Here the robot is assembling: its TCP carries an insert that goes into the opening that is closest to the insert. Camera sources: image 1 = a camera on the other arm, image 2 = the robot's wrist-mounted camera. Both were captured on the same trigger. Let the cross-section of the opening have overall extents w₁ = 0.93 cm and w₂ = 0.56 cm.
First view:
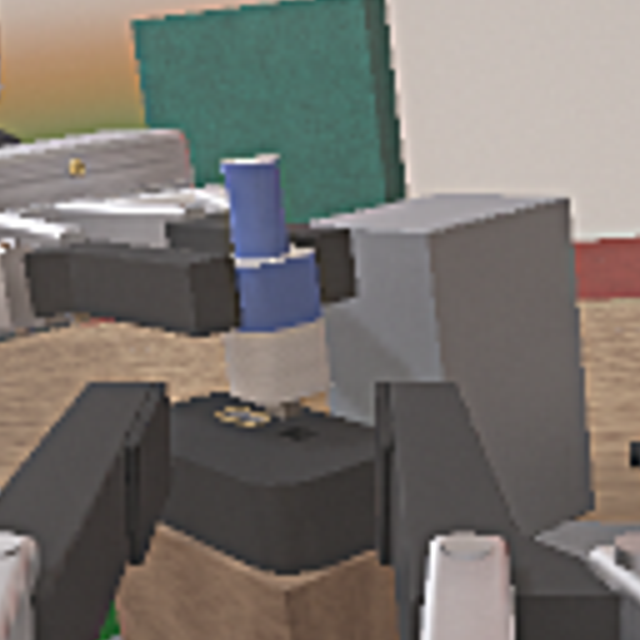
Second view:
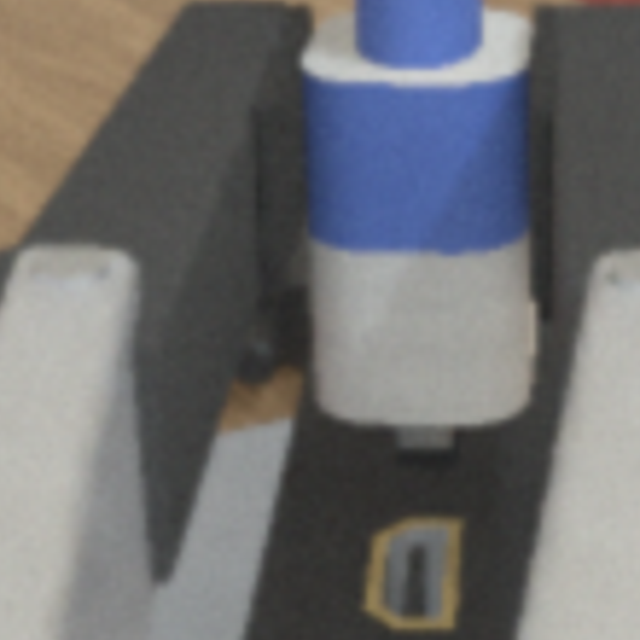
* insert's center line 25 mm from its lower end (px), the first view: [268, 298]
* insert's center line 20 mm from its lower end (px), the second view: [423, 209]
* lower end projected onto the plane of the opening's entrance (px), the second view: [429, 466]
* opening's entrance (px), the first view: [298, 433]
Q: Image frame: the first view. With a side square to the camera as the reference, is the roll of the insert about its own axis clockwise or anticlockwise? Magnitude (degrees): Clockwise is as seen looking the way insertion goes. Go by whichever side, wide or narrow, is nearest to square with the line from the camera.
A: Can't tell exactly from this view: probably between 11 degrees anticlockwise and 72 degrees anticlockwise. A closer look or another angle would help.
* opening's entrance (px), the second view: [427, 443]
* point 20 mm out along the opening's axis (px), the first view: [286, 342]
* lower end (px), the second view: [428, 426]
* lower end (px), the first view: [283, 413]
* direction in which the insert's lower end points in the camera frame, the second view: [0.00, 0.97, 0.25]
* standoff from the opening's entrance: 4 mm
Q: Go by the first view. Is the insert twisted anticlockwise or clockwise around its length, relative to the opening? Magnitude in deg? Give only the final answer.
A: 2 degrees clockwise
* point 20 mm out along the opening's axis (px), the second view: [422, 234]
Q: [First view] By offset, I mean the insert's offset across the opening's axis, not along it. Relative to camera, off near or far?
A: Far
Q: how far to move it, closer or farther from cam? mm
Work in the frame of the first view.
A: closer, 3 mm
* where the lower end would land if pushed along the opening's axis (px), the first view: [286, 430]
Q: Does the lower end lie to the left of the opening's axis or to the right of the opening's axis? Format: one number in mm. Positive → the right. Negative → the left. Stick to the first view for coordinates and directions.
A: -2
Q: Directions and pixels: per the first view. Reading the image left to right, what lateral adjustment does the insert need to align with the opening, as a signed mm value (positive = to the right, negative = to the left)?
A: +2 mm
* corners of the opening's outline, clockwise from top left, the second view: [399, 419], [461, 419], [457, 469], [392, 468]
